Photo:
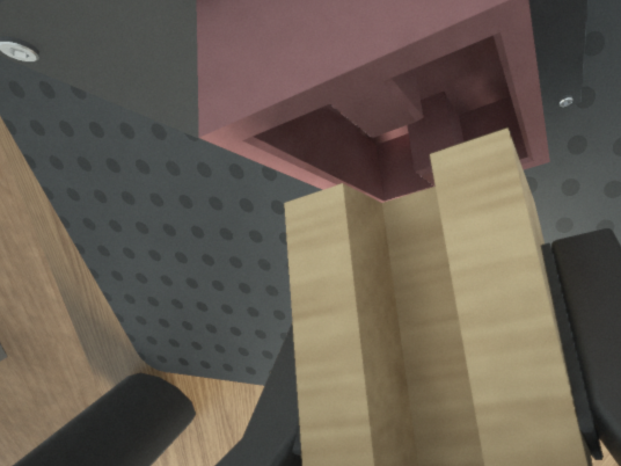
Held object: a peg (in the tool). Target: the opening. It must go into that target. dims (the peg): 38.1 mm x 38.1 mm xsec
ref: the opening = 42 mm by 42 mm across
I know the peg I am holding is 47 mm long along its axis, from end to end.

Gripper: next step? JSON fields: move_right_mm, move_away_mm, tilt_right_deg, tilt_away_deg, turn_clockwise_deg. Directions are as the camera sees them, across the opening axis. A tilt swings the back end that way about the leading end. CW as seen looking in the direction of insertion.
{"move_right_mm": -1.1, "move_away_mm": -0.5, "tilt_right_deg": 0, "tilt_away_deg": 0, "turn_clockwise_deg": 0}
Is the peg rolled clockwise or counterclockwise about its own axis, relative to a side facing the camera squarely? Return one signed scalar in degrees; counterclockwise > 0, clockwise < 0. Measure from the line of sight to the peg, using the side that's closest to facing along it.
20
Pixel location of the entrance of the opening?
x=419, y=152
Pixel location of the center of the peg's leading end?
x=433, y=202
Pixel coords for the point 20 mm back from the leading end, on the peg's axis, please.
x=450, y=300
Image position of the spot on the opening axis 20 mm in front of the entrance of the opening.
x=435, y=244
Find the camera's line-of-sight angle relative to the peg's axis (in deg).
70°
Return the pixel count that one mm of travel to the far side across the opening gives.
2.3
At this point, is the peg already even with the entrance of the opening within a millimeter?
no
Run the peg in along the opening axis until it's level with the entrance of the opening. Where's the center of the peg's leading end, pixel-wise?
x=424, y=153
